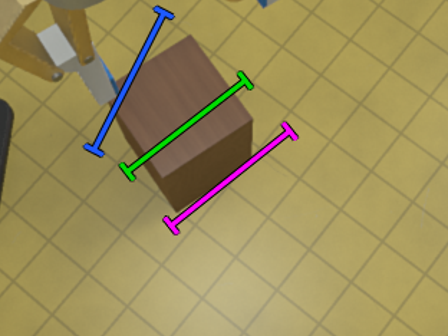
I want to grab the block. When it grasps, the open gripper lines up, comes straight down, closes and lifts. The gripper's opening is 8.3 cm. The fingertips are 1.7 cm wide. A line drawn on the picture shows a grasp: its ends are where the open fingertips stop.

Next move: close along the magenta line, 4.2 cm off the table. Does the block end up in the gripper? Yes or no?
No
